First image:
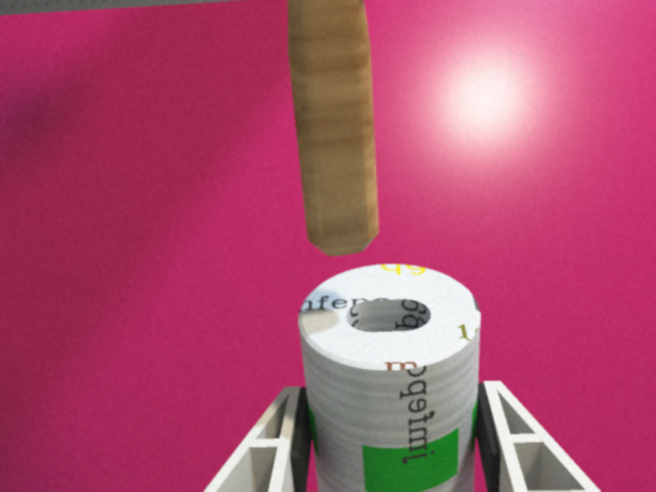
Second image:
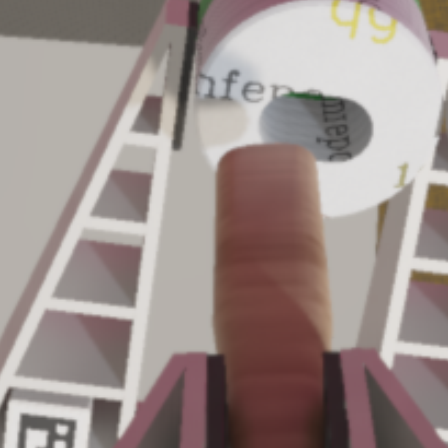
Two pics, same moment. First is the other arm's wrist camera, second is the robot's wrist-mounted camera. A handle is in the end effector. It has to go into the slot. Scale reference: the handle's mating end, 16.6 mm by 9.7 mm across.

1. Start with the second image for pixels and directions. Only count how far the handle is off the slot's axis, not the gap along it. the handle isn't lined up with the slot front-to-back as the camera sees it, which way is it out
forward, toward the camera
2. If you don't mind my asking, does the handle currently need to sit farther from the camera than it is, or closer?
farther
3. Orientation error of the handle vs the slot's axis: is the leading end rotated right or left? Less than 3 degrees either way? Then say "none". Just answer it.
none
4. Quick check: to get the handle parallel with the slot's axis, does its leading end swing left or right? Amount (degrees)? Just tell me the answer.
0 degrees
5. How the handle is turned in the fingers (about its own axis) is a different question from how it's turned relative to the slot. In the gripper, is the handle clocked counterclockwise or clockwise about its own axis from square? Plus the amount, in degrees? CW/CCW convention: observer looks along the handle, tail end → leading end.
Counterclockwise, 1 degree
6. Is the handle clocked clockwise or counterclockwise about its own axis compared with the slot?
Counterclockwise
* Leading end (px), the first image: (344, 248)
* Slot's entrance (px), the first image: (388, 315)
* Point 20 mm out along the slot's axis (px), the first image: (385, 242)
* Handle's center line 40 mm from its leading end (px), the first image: (331, 77)
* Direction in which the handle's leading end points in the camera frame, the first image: [0.08, 0.87, 0.48]
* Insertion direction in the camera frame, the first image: [0.08, 0.87, 0.48]
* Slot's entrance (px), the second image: (315, 127)
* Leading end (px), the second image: (266, 158)
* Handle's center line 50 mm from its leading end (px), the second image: (273, 342)
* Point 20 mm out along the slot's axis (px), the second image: (321, 186)
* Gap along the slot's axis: 17.4 mm
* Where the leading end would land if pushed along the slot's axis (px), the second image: (264, 109)
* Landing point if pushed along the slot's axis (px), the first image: (348, 310)
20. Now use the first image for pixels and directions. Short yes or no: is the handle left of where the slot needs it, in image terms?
Yes
